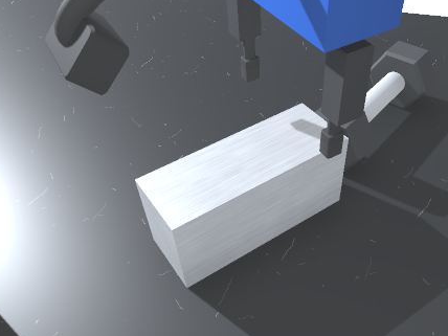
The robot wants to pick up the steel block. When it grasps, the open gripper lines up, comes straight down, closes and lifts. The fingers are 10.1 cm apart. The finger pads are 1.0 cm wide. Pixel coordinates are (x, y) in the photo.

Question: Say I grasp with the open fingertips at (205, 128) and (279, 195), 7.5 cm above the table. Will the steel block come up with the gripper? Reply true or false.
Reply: false
